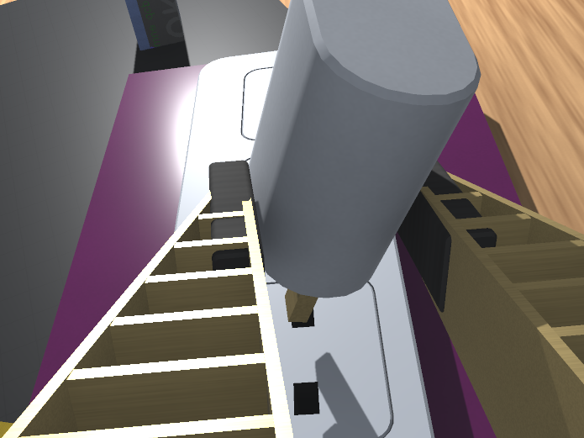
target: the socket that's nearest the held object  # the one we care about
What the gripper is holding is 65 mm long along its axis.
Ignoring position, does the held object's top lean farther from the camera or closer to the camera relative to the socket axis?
closer

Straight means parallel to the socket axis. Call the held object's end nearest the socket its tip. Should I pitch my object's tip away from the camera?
No.

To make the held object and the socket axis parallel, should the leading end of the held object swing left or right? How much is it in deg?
18° right

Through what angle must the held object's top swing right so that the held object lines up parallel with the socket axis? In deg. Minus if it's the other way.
-18

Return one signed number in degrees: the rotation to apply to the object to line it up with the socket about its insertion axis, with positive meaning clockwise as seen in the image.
6

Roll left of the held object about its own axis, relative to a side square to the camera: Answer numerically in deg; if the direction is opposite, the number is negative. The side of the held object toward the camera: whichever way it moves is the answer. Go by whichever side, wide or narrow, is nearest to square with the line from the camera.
-24

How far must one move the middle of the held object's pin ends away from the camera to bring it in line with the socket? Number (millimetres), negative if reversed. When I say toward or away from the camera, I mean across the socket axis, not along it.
-13.5

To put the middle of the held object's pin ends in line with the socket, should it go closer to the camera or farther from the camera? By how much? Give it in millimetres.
13.5 mm closer
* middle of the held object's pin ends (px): (288, 267)
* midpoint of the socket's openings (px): (304, 353)
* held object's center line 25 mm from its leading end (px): (317, 193)
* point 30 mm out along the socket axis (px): (288, 263)
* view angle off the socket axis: 35°
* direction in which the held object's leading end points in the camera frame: [-0.17, 0.64, 0.75]
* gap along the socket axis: 13.8 mm
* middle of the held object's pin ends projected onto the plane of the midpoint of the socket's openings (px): (295, 306)
